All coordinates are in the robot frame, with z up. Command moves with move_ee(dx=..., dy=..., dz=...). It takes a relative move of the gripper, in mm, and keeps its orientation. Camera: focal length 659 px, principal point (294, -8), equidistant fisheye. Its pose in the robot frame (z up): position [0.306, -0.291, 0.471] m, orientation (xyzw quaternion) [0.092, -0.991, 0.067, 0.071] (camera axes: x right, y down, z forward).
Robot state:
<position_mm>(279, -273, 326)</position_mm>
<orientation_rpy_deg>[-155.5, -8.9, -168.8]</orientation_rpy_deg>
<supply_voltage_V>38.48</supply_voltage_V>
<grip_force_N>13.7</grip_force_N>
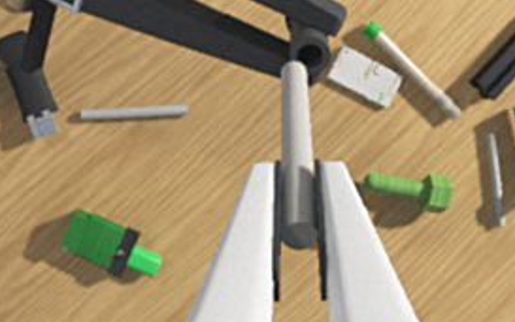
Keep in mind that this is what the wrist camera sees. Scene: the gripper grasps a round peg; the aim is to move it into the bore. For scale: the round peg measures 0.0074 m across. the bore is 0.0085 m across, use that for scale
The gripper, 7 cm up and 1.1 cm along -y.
move_ee(dx=0, dy=-11, dz=70)
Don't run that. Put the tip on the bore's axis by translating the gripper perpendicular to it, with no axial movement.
move_ee(dx=-5, dy=0, dz=0)
